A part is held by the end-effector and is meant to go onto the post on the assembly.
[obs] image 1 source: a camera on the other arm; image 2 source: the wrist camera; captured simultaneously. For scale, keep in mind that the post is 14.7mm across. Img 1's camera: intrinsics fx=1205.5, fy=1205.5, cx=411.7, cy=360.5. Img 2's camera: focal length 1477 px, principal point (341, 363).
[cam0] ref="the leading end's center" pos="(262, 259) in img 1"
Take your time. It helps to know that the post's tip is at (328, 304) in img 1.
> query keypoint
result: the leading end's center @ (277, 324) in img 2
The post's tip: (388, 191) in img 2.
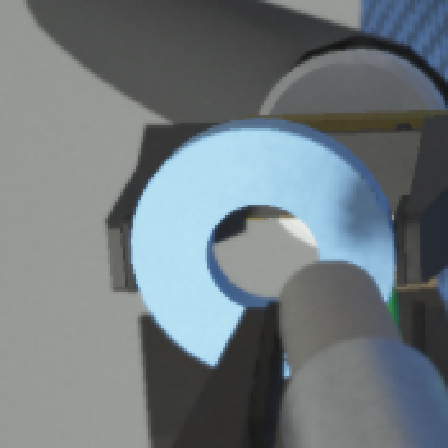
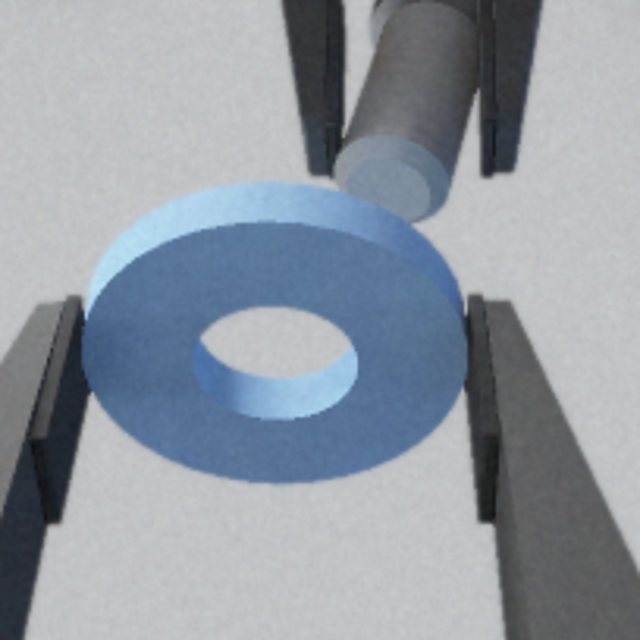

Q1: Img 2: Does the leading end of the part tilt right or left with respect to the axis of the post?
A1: Left
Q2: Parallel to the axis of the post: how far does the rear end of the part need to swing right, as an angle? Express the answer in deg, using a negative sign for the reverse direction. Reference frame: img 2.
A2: -12
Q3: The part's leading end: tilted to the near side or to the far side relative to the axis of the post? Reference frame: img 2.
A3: Far side
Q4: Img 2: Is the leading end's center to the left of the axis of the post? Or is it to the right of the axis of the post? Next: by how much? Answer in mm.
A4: Left, 7.5 mm
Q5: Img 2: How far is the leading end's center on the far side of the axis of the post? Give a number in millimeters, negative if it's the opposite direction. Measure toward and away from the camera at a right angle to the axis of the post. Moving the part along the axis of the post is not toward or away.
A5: -1.3
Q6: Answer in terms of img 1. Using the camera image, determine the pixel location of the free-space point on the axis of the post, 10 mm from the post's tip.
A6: (319, 276)
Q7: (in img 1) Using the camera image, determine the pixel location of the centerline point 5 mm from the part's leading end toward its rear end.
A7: (267, 248)
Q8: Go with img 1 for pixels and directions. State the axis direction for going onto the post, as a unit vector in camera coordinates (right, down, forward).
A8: [0.19, 0.43, -0.88]
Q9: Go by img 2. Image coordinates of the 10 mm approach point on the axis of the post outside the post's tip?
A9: (370, 247)
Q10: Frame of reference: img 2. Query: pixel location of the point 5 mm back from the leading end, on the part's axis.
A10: (275, 357)
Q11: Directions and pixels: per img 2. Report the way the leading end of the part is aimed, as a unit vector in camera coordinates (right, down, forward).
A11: [0.00, -0.74, 0.68]
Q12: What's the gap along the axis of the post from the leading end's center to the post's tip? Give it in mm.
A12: 27.0 mm
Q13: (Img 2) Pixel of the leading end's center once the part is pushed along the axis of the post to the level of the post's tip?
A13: (332, 165)
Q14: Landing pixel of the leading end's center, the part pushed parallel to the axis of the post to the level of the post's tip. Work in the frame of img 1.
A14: (279, 329)
